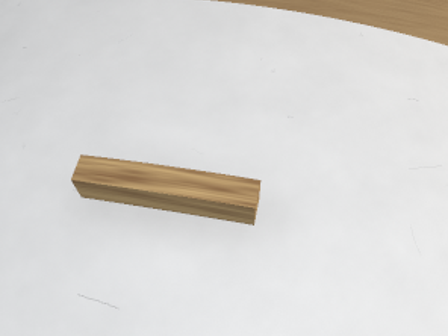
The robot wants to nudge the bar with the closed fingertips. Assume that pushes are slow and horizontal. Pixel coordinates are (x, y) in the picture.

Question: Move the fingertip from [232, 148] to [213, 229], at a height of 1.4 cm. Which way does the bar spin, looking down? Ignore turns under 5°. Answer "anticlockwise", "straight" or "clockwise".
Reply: clockwise
